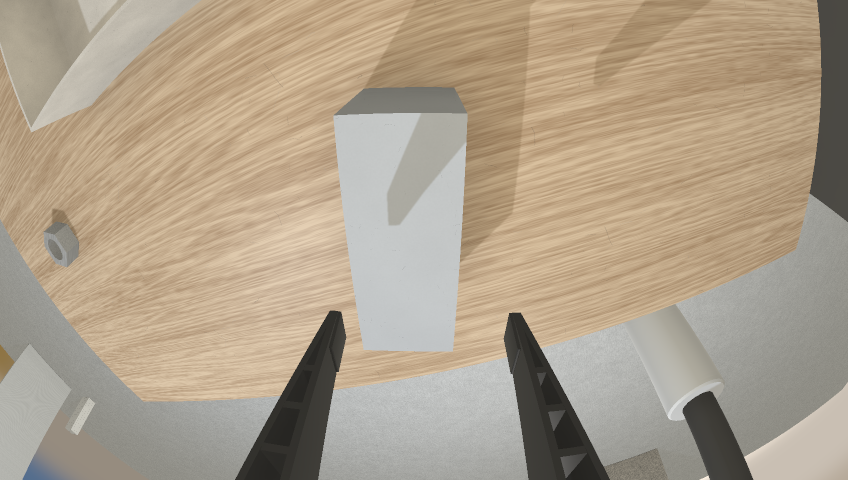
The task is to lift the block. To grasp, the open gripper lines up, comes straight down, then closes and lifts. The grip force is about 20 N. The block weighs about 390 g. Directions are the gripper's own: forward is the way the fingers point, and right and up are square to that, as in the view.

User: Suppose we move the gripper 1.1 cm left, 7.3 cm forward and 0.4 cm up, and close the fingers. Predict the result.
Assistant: It's held firmly, and lifts cleanly.

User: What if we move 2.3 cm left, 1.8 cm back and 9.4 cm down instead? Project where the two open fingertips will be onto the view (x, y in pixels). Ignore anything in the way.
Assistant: (324, 461) and (437, 468)

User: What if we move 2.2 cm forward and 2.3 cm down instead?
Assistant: (359, 325) and (490, 327)
